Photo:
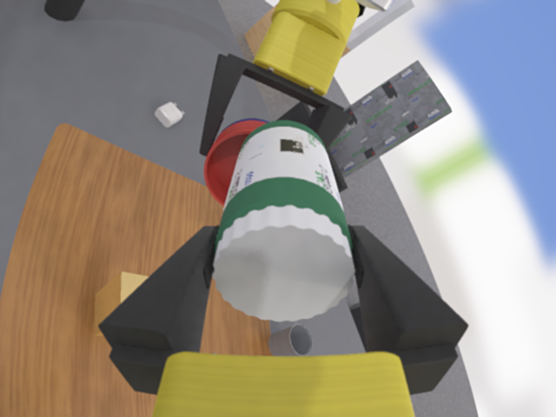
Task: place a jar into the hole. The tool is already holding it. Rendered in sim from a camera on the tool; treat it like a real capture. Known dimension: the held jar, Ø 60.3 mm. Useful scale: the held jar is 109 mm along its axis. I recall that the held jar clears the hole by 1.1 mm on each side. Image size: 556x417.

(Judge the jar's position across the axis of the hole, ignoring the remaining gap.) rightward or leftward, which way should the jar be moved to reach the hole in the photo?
leftward
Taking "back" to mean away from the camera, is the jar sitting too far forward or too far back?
too far forward
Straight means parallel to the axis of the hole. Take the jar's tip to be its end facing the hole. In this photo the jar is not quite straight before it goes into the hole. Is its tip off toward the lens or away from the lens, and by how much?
Toward the lens, 2°
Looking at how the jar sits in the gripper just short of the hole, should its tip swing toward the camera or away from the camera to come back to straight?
Its tip should swing 2° away from the camera.
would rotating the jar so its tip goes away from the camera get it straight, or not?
yes
